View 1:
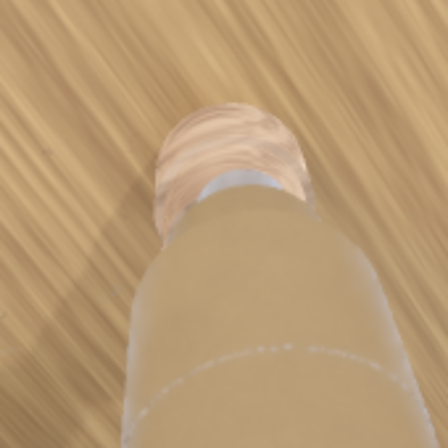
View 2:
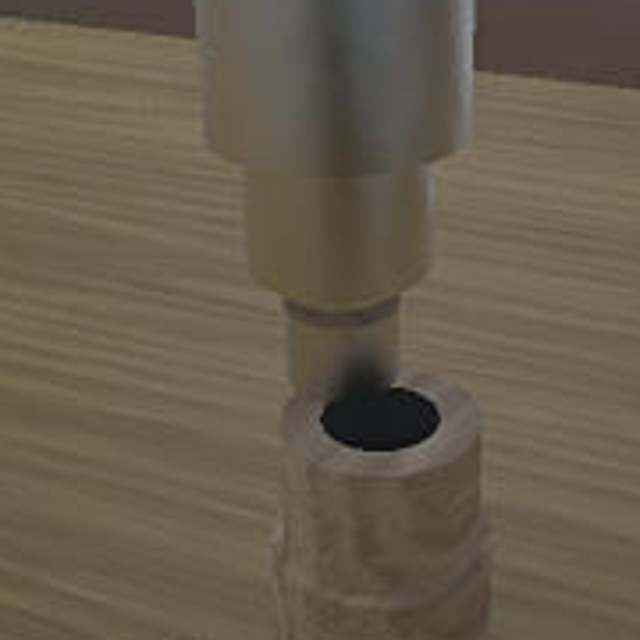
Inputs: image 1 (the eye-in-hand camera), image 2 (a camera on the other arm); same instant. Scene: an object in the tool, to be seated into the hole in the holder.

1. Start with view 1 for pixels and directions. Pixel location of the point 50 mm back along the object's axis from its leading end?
(264, 365)
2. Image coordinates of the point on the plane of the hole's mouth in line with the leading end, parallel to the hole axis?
(241, 206)
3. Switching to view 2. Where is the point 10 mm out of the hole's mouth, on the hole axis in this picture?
(380, 357)
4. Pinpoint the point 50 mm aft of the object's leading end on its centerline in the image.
(336, 54)
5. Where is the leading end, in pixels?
(342, 374)
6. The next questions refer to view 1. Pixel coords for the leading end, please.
(242, 211)
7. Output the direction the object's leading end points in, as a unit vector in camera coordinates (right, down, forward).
[0.00, -0.35, 0.94]
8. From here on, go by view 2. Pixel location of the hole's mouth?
(380, 417)
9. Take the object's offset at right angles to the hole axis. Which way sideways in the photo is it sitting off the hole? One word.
left
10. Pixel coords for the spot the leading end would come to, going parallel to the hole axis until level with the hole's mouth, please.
(343, 386)
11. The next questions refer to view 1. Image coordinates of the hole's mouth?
(240, 256)
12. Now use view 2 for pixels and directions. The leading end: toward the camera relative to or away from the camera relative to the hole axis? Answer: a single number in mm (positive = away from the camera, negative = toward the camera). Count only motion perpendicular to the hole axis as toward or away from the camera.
+8.8
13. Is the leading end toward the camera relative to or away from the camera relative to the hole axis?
away
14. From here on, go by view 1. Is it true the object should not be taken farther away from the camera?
No
